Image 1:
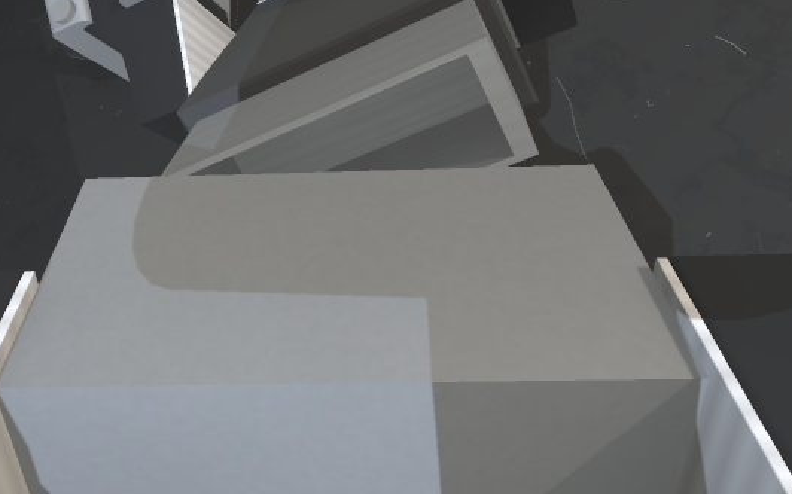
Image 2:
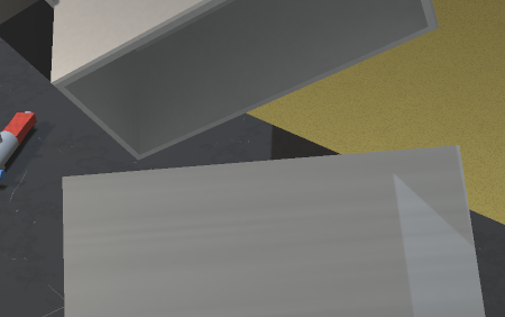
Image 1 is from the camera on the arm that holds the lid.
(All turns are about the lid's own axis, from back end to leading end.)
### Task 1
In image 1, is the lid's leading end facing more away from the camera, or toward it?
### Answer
away
